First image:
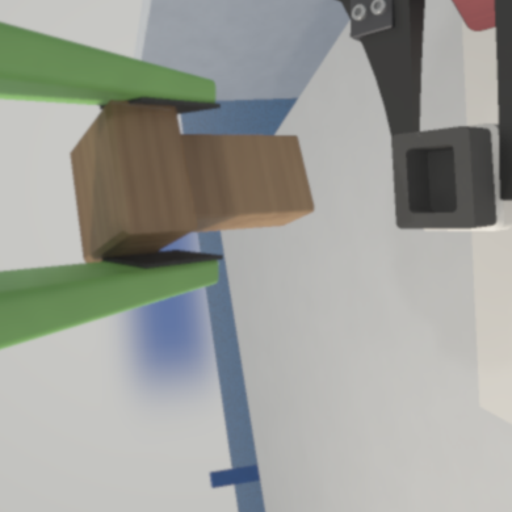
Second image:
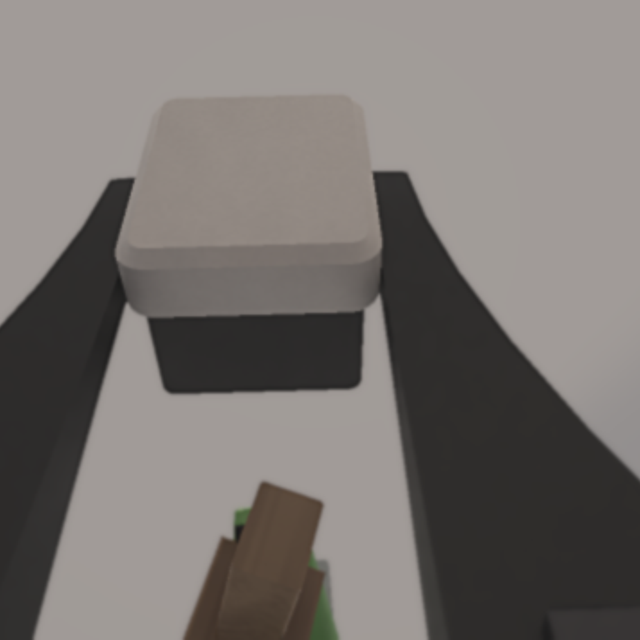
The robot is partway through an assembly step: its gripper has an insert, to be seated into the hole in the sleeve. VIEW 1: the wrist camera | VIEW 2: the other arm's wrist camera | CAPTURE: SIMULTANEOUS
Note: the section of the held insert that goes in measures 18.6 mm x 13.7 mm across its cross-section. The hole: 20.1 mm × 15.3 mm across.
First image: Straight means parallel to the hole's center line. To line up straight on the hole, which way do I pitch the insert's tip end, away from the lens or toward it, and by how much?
Away from the lens, 11°

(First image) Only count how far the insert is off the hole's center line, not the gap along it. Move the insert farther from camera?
No

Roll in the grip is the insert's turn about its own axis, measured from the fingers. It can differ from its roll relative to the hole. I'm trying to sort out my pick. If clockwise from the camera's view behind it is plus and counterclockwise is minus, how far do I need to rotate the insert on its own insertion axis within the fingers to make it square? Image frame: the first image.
18°

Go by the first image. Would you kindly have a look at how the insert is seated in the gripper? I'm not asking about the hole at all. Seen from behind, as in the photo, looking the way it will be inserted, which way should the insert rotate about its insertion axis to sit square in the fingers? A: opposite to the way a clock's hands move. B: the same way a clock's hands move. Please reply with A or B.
B

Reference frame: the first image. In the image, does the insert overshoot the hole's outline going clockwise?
No.

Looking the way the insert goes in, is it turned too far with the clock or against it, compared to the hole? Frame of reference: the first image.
Against it

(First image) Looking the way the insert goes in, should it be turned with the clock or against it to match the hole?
With it
